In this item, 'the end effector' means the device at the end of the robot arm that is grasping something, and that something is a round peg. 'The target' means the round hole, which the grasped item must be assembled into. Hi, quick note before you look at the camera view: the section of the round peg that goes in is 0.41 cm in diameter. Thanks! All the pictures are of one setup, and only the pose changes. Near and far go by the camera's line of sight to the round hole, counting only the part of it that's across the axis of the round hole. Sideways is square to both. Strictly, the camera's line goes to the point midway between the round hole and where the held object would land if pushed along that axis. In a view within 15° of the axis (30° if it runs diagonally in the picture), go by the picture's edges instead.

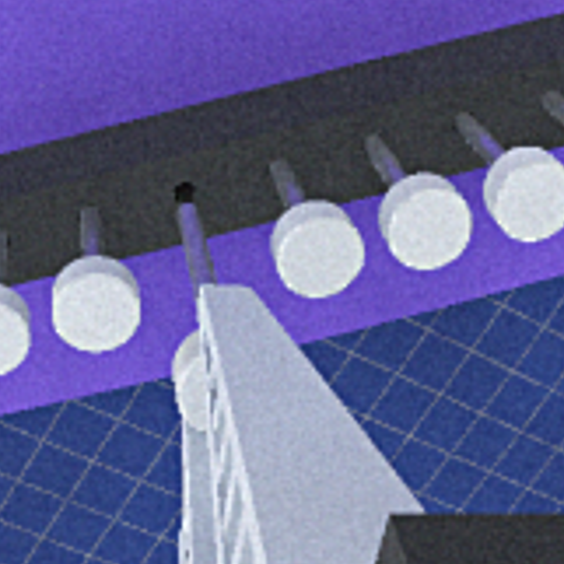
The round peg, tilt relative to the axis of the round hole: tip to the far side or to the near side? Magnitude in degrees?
0 deg
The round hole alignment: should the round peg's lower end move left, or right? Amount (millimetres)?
0.5 mm right
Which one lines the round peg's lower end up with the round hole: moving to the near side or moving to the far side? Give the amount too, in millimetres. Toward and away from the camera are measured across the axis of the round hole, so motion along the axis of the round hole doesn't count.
2.8 mm to the far side
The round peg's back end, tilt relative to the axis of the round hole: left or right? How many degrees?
0 deg
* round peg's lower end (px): (187, 213)
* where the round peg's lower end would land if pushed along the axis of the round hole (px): (179, 180)

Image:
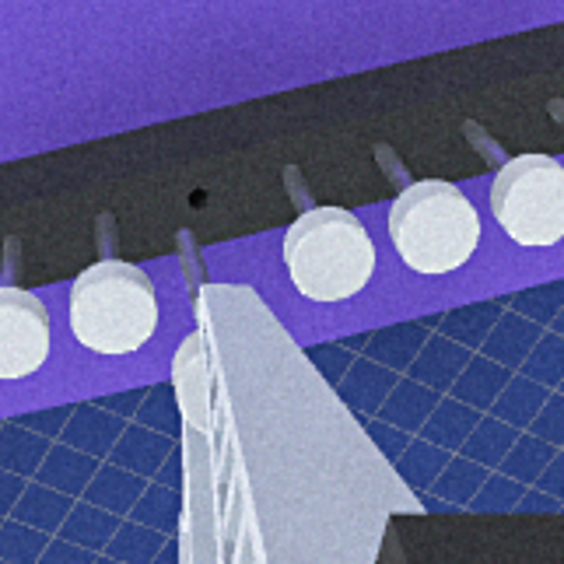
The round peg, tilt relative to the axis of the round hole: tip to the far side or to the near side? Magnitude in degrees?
5 deg to the far side
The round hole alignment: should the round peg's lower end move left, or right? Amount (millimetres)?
4.3 mm right
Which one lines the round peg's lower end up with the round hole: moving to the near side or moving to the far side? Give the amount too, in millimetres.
1.6 mm to the far side
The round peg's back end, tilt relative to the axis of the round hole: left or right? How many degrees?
2 deg right
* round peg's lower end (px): (185, 239)
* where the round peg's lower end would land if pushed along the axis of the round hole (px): (175, 197)

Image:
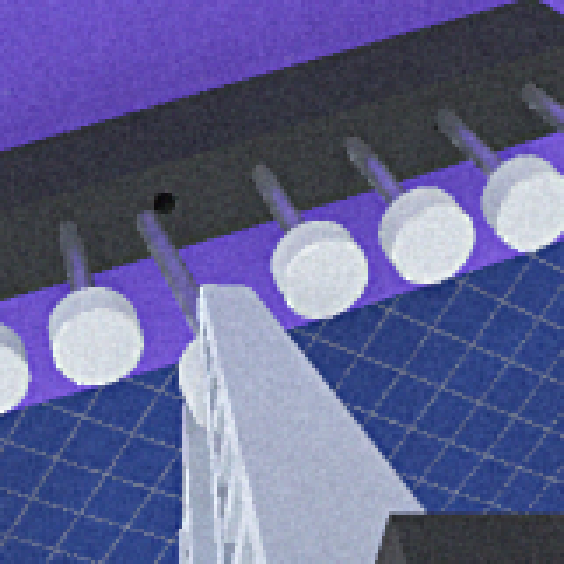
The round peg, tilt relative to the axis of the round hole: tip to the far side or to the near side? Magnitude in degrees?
4 deg to the far side
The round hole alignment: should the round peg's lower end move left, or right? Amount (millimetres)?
4.4 mm right
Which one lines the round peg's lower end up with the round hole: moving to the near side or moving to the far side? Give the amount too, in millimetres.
2.6 mm to the far side
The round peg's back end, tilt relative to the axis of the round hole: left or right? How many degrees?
4 deg right
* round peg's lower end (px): (146, 221)
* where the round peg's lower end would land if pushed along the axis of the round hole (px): (138, 201)

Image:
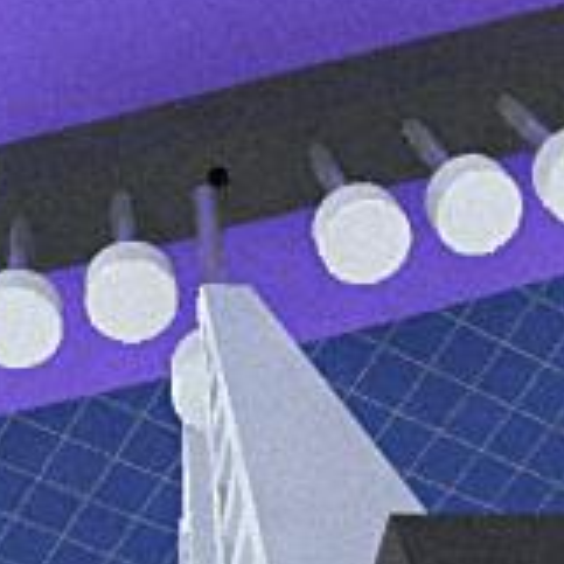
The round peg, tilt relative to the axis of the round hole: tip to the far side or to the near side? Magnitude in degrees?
3 deg to the near side
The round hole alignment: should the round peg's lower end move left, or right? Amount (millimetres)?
3.4 mm right
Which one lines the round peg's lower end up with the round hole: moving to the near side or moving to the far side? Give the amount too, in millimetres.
1.4 mm to the far side
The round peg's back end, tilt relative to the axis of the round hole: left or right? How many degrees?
4 deg left
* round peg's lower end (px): (204, 194)
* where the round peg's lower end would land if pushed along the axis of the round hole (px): (199, 176)

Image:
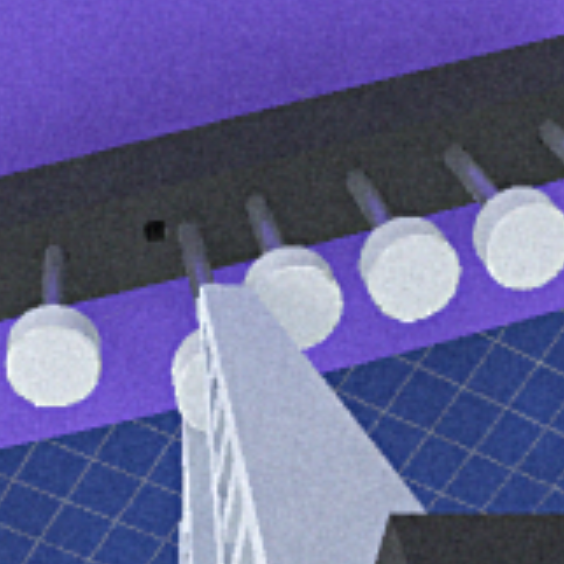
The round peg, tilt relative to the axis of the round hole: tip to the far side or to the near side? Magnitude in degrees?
4 deg to the far side
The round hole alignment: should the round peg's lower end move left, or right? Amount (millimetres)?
5.7 mm left
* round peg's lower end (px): (188, 231)
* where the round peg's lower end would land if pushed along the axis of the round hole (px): (188, 231)

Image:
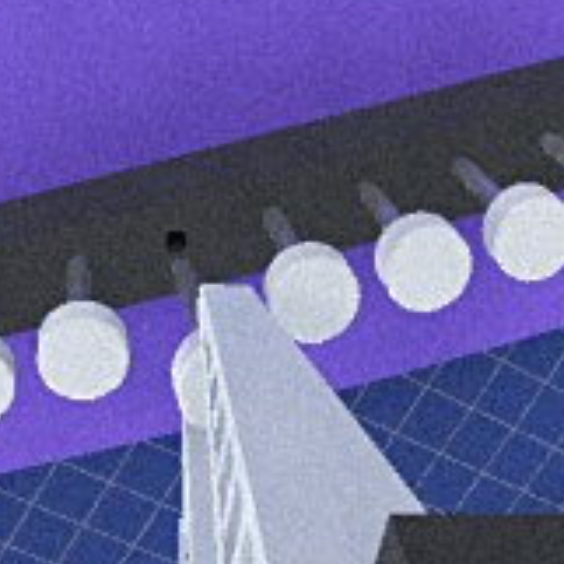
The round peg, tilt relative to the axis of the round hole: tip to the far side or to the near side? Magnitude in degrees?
6 deg to the far side
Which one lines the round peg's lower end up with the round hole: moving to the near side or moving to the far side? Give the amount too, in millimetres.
2.5 mm to the near side
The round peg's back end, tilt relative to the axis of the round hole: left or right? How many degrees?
2 deg right
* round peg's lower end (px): (182, 269)
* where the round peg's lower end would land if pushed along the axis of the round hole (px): (178, 254)

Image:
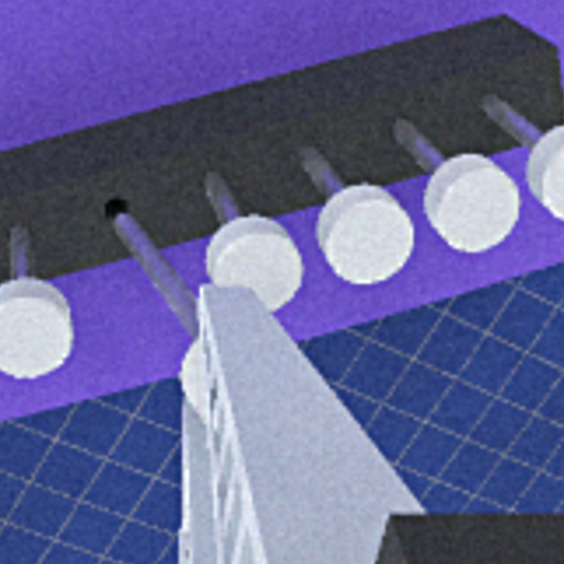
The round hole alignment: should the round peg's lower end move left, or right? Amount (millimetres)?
0.6 mm left
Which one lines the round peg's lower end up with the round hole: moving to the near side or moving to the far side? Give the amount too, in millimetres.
1.6 mm to the far side
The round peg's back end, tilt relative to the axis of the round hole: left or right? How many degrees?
10 deg right
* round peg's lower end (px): (124, 223)
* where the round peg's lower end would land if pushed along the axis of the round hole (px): (118, 200)
